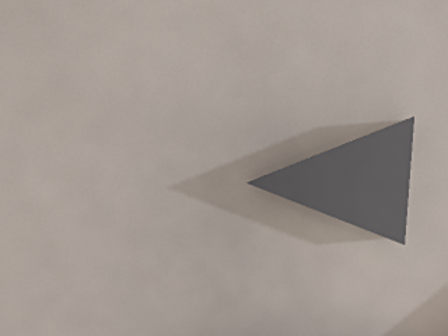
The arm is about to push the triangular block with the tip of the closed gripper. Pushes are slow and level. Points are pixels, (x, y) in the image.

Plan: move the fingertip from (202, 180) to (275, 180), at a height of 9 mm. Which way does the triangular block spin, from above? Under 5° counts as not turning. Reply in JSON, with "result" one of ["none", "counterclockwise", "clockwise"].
{"result": "none"}
